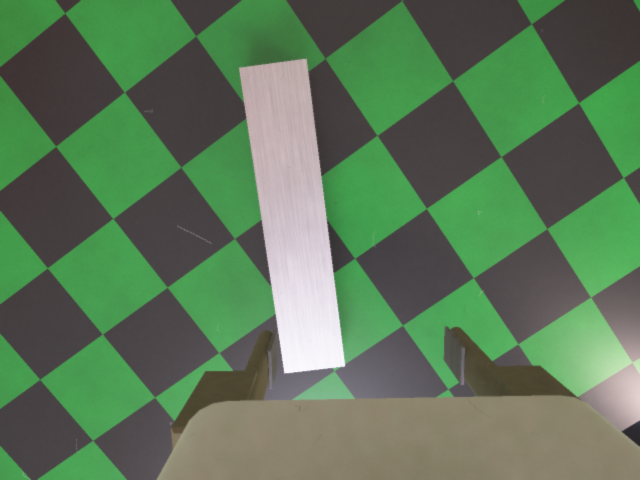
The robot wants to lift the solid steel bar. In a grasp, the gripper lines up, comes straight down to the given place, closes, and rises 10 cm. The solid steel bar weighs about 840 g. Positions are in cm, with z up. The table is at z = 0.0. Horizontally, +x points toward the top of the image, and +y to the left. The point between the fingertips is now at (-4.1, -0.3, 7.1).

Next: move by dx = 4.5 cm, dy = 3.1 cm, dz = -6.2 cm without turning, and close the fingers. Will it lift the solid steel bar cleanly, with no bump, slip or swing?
Yes

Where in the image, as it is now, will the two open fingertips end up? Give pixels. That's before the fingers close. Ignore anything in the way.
(232, 221) and (356, 218)

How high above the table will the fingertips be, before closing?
0.9 cm
